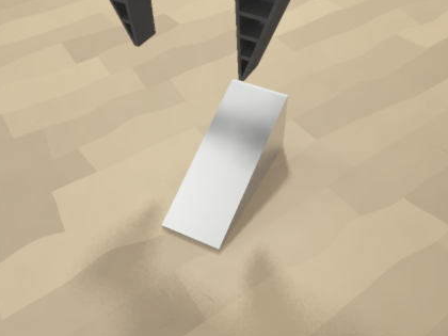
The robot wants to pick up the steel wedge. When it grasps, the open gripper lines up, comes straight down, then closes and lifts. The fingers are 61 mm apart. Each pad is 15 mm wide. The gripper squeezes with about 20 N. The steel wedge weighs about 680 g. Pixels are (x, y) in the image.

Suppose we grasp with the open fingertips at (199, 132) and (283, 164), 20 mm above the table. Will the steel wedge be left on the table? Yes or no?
No
